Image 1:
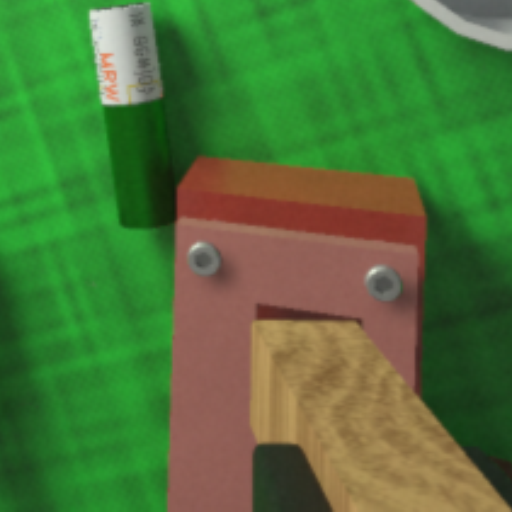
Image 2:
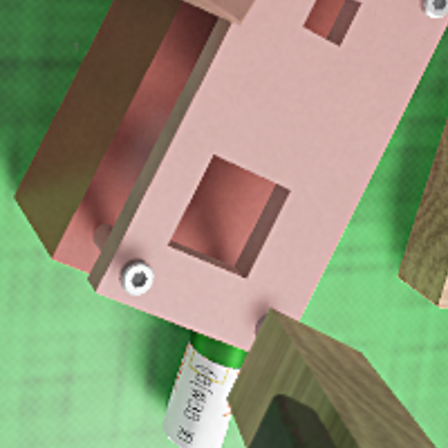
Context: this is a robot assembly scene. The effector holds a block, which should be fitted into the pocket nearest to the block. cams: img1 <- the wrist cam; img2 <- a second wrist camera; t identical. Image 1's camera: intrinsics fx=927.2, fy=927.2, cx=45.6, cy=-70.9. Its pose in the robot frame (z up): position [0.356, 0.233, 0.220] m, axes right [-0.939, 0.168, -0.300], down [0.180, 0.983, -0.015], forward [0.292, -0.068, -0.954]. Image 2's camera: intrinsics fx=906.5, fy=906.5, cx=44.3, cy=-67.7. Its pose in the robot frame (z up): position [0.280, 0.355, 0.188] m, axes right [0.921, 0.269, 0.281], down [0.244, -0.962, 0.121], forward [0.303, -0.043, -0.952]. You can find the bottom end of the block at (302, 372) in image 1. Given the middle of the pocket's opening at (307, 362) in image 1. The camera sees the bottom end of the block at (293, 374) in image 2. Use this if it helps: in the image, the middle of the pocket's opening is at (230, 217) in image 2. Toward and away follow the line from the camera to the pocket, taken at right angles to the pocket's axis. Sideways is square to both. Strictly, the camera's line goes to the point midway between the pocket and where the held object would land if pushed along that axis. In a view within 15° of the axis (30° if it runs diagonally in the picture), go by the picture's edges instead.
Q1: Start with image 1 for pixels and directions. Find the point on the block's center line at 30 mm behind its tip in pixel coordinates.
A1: (375, 493)
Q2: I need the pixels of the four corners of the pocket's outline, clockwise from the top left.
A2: (256, 303), (363, 318), (359, 423), (252, 404)
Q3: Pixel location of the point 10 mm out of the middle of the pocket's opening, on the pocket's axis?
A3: (305, 388)
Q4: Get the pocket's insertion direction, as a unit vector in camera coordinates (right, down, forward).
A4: [0.30, 0.01, 0.95]
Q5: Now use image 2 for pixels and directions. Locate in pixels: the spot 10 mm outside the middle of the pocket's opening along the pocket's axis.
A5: (257, 241)
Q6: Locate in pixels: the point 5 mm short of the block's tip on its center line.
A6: (302, 391)
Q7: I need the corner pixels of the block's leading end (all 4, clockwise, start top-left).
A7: (270, 306), (361, 351), (316, 443), (225, 398)
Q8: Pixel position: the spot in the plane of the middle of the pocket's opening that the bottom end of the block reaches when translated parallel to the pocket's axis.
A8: (201, 275)
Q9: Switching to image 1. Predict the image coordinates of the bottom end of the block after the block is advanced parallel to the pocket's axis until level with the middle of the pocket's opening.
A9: (308, 296)
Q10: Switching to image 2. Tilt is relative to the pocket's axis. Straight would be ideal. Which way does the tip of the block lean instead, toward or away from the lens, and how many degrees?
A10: Away from the lens, 16.8°
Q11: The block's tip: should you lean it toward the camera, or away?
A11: toward
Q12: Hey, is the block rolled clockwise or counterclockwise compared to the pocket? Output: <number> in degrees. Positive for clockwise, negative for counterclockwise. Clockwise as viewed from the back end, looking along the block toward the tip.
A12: -0.8
